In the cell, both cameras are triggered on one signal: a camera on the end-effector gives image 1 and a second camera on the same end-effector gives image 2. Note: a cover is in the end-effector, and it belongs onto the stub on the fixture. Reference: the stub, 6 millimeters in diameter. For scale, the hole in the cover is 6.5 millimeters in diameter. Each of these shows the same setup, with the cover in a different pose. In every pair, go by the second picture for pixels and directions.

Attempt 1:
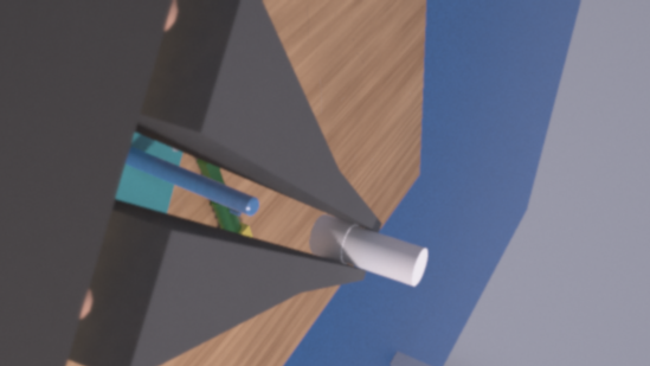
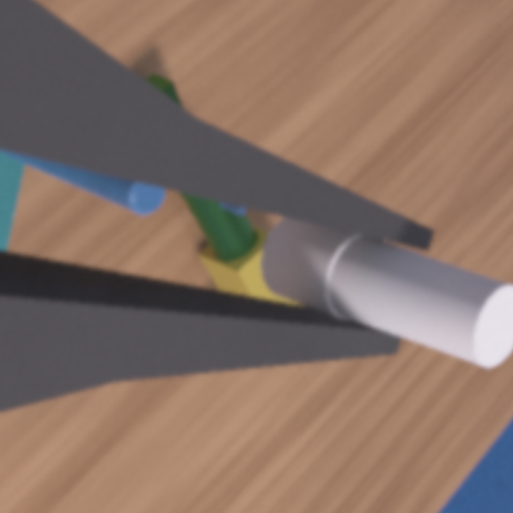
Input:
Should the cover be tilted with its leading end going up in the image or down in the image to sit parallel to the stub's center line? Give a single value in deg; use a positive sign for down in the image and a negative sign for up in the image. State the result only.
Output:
-4
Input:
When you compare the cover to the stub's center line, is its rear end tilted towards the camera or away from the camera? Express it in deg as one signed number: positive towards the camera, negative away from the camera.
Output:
1
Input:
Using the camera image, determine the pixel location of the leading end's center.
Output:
(292, 253)
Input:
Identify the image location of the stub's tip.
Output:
(150, 196)

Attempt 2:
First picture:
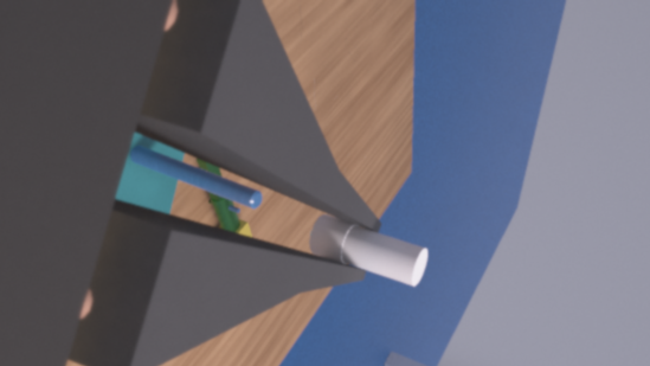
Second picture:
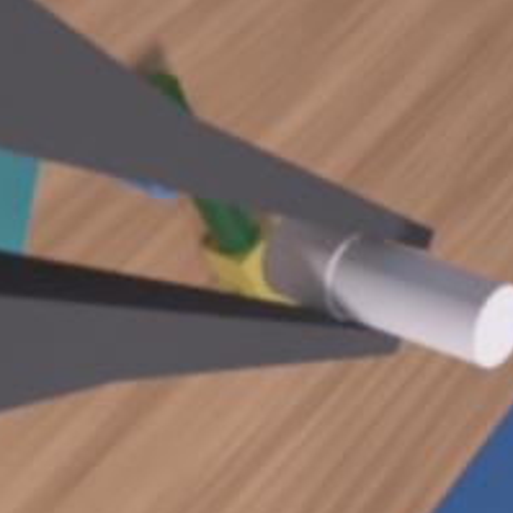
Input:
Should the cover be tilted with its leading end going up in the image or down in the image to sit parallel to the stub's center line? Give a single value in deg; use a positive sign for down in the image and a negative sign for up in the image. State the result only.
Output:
-2
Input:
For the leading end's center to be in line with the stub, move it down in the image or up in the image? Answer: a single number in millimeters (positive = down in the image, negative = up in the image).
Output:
-3.1
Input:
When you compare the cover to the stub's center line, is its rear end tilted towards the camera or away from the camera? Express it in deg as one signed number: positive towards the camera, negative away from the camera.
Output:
1
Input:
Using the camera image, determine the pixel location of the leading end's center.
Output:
(292, 253)
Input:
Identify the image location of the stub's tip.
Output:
(171, 181)

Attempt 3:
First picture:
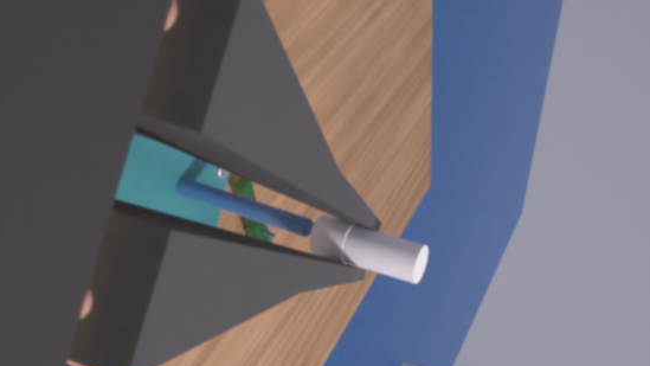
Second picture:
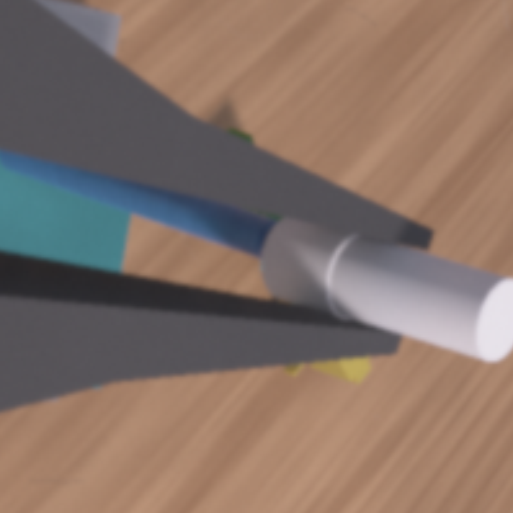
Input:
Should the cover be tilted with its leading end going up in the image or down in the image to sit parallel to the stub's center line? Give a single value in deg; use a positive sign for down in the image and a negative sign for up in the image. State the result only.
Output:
-2
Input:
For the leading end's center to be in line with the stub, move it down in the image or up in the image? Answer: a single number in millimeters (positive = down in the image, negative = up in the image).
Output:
-1.0
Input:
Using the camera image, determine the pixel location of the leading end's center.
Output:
(292, 255)
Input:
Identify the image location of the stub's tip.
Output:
(276, 242)

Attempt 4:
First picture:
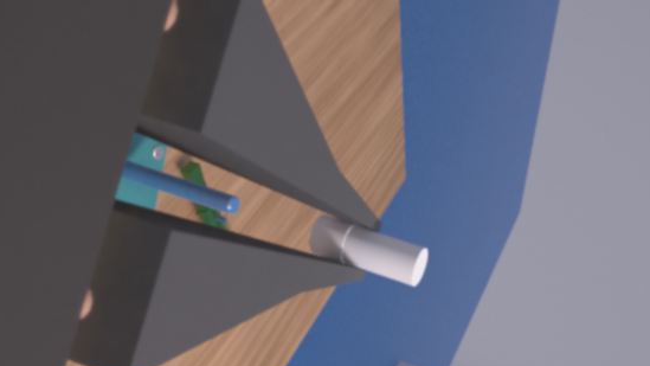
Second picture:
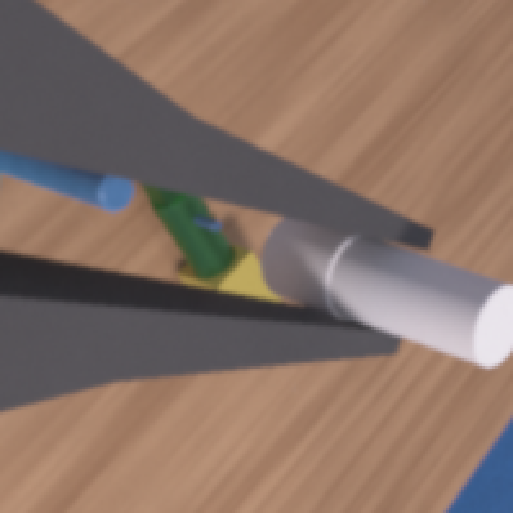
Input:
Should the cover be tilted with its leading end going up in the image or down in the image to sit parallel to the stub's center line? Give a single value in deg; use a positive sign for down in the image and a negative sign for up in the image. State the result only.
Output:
0
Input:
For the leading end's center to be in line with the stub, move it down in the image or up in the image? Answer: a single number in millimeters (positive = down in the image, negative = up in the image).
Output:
0.0
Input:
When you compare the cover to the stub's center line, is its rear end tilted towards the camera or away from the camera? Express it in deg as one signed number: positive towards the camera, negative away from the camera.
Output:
0
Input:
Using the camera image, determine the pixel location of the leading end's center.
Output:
(292, 253)
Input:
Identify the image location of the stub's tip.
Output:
(119, 193)
